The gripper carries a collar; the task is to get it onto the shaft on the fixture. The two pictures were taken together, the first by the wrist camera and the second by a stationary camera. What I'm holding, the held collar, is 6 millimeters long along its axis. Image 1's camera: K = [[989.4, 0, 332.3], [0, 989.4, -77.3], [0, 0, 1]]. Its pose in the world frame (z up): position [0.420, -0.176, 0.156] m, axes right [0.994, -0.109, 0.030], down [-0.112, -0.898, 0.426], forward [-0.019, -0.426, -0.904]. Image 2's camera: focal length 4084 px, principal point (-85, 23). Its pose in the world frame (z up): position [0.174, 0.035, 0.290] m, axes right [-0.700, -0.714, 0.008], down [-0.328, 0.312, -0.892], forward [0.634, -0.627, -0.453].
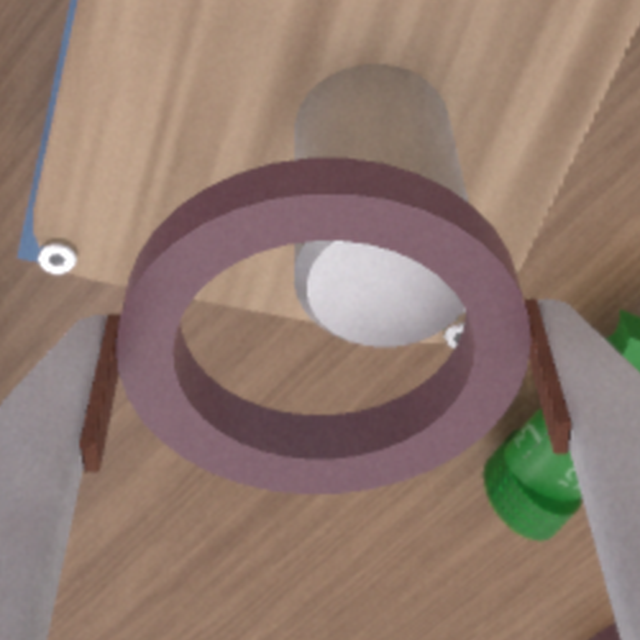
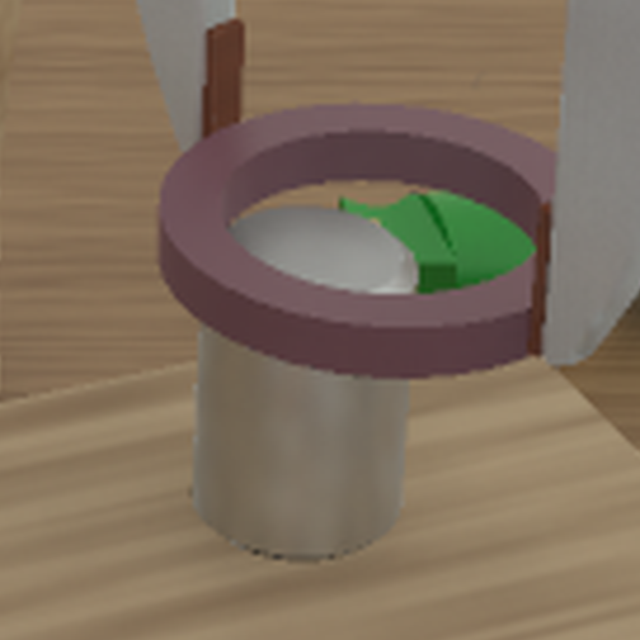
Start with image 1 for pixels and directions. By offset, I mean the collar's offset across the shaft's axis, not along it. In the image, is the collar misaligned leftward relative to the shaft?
Yes
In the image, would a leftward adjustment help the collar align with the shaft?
No
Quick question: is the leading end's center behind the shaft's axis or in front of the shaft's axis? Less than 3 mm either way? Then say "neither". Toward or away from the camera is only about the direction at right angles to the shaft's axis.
neither
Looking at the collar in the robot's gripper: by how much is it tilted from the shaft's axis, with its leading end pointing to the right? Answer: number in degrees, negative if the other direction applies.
0
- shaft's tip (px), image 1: (389, 287)
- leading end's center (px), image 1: (323, 314)
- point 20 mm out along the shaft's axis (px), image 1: (404, 431)
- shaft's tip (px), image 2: (310, 252)
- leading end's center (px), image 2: (379, 261)
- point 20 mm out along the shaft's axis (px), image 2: (320, 89)
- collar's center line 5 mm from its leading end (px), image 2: (382, 220)
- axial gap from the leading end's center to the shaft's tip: 0.18 cm
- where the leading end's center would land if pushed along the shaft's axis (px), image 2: (378, 275)
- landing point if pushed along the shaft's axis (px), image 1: (323, 303)
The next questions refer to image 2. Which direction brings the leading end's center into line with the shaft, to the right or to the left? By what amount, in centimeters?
left, 0.75 cm
